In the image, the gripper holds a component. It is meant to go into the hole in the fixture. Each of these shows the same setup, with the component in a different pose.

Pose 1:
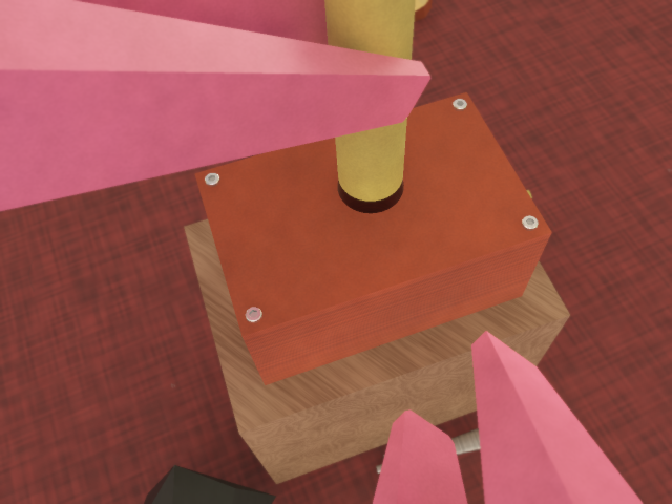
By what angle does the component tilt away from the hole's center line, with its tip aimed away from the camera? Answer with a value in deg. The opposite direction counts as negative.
0
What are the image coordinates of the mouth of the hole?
[370, 185]
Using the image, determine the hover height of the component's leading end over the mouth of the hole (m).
0.007 m

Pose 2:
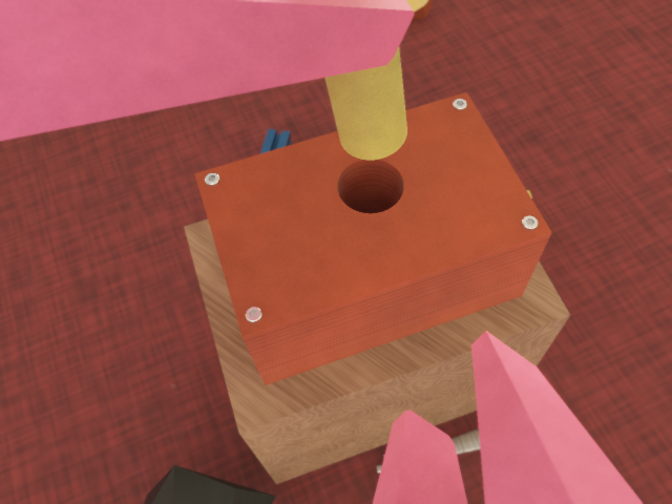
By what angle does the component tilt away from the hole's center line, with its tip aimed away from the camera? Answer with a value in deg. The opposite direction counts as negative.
0
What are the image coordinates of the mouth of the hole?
[370, 185]
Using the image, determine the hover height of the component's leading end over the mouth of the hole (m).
0.022 m

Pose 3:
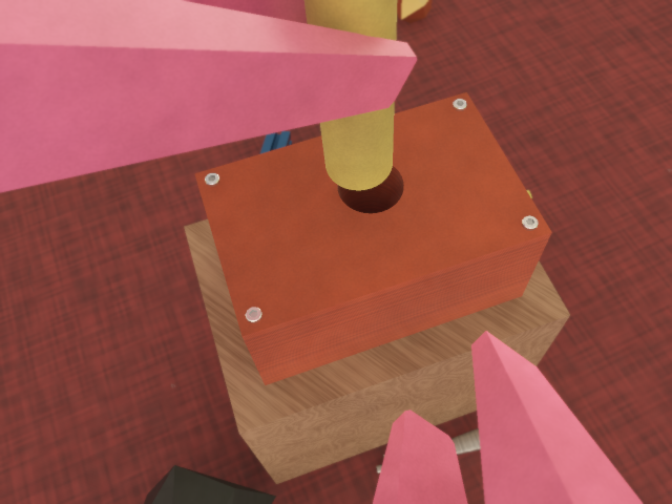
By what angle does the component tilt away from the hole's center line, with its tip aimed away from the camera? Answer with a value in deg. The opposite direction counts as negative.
2
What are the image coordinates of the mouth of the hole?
[370, 185]
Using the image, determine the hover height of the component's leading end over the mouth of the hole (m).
0.015 m

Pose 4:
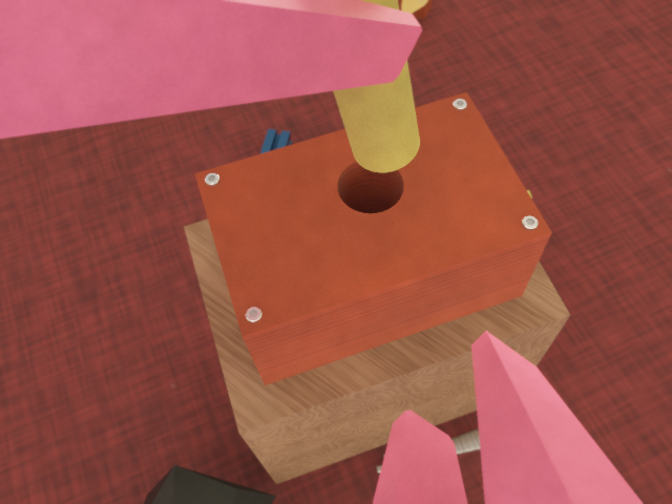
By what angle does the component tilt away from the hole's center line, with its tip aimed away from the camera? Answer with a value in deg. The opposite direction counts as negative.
2
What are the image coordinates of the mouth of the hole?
[370, 185]
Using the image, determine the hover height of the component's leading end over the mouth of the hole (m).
0.020 m

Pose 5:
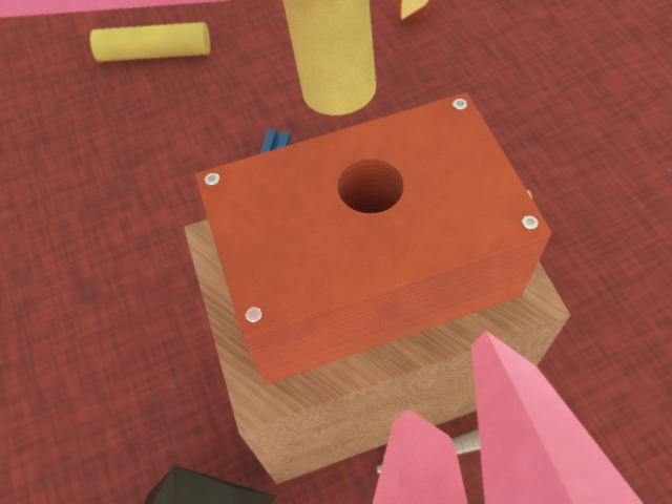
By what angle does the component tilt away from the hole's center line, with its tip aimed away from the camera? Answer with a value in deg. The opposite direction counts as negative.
-4
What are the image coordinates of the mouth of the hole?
[370, 185]
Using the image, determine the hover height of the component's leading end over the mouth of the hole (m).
0.041 m

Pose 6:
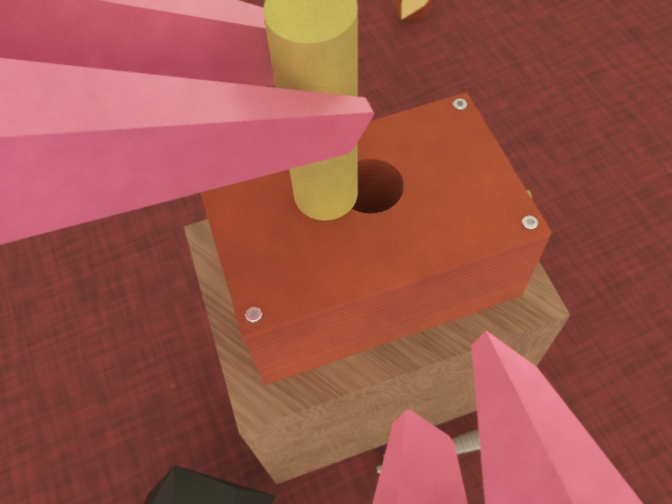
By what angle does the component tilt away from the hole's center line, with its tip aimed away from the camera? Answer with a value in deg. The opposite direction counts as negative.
3
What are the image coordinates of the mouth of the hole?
[370, 185]
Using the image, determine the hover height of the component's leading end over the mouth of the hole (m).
0.001 m

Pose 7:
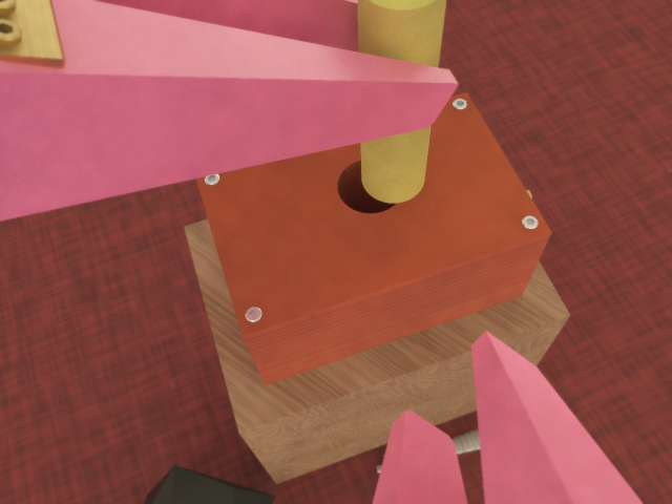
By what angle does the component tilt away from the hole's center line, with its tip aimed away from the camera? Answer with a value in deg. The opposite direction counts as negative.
0
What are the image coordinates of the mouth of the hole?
[370, 185]
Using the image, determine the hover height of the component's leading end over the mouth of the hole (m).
0.000 m

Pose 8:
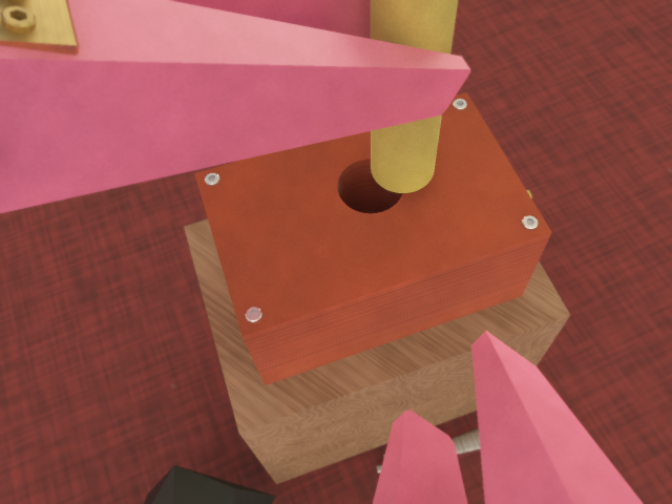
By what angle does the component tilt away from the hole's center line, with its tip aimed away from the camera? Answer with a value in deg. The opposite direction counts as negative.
0
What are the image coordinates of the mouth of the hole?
[370, 185]
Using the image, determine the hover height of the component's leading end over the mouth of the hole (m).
0.003 m
